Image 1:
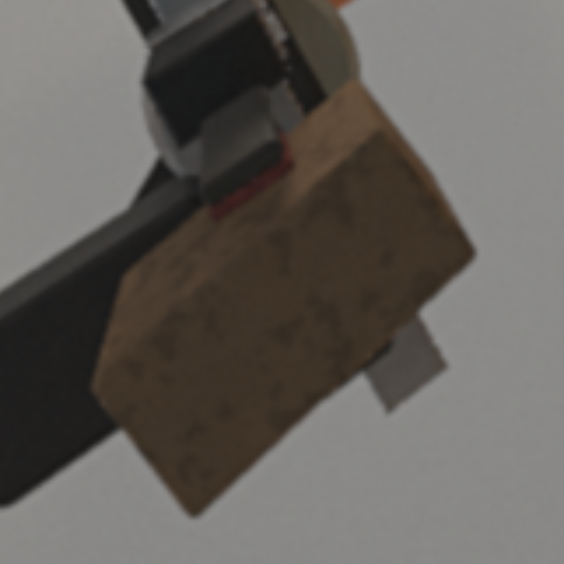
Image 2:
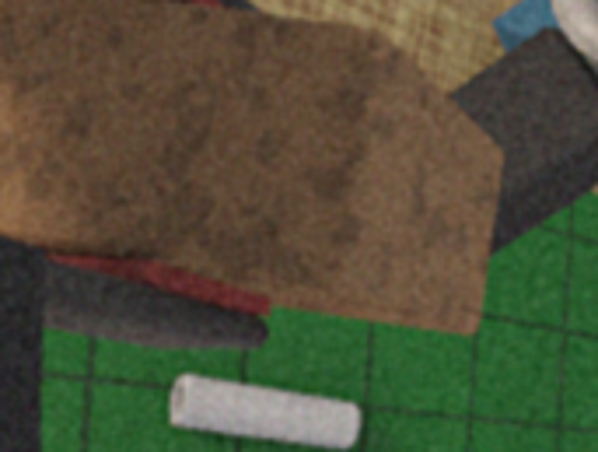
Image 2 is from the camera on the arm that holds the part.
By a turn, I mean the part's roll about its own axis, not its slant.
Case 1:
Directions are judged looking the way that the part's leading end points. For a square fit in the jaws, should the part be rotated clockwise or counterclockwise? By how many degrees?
8° counterclockwise
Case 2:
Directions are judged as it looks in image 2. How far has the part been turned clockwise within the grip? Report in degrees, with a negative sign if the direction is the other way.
8
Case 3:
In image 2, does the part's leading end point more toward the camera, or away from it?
away
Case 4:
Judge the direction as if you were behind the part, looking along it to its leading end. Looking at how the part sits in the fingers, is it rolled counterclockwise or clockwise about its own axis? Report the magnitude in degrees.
8° clockwise
